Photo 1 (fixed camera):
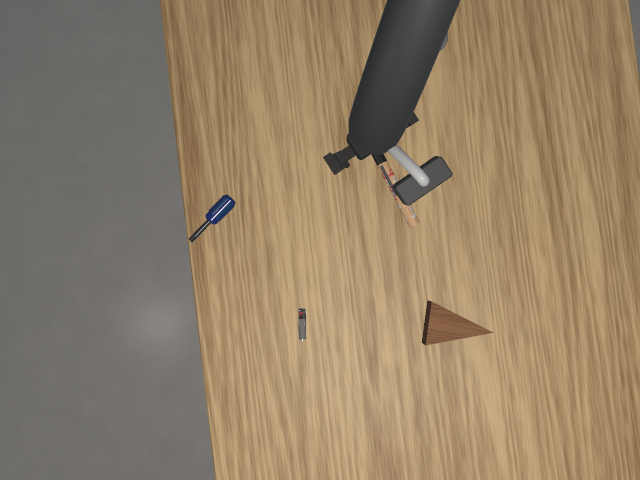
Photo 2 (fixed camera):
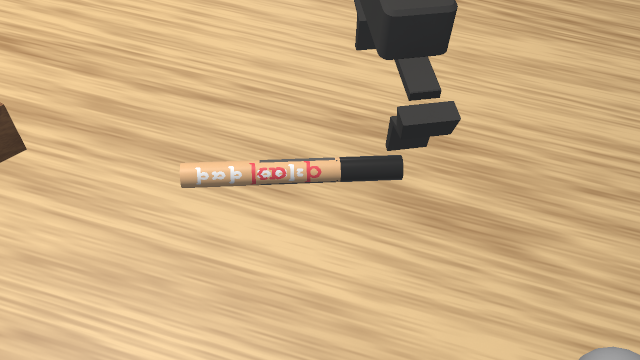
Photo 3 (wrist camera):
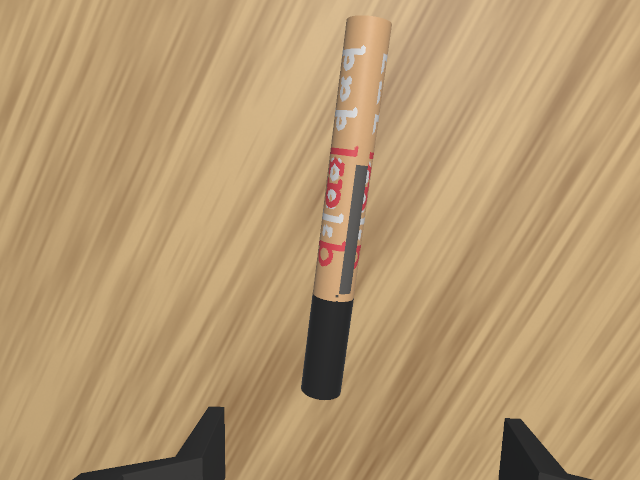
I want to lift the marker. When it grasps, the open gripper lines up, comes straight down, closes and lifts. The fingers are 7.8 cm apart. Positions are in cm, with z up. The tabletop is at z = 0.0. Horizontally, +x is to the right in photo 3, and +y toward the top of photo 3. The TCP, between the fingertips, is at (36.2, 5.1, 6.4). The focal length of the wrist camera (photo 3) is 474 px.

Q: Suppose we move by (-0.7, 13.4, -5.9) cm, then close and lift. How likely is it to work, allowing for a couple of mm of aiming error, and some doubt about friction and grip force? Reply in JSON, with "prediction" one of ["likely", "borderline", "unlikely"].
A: {"prediction": "likely"}

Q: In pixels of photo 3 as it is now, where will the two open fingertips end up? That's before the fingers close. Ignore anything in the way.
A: (228, 2) and (447, 6)

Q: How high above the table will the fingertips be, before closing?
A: 0.5 cm

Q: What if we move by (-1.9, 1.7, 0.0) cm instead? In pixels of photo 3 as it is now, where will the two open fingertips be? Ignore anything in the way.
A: (156, 386) and (436, 397)
